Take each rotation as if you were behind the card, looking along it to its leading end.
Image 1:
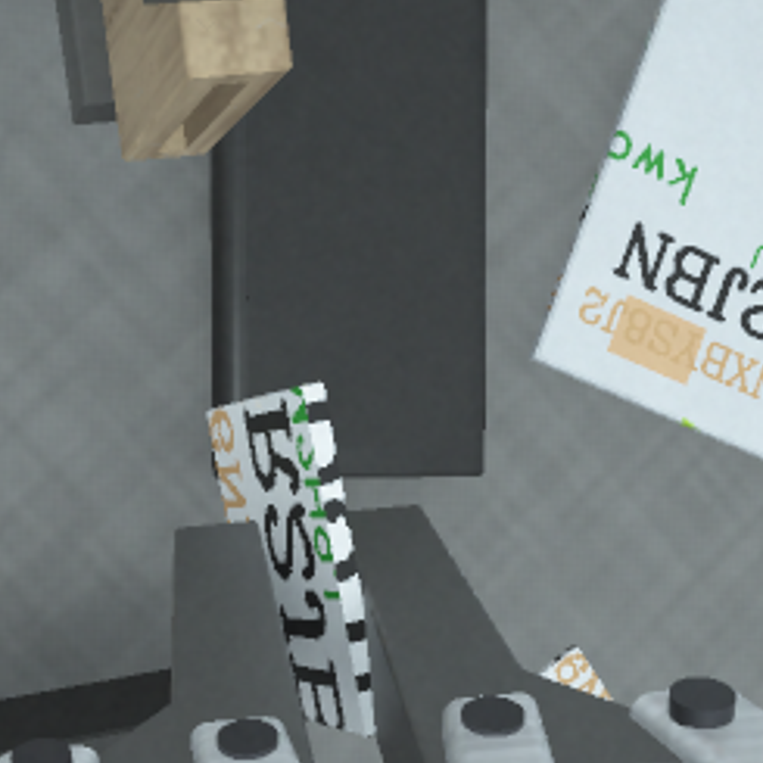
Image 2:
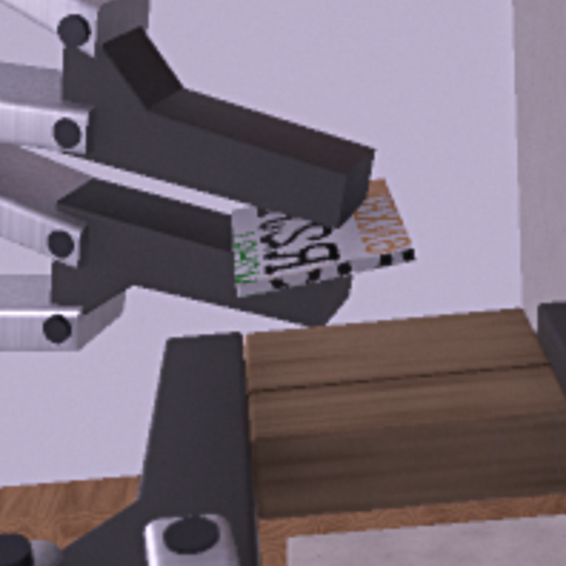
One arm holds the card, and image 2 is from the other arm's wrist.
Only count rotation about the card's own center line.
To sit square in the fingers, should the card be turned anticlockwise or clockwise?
Anticlockwise

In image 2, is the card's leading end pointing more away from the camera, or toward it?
Toward

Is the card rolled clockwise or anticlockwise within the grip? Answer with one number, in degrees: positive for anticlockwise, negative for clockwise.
-19
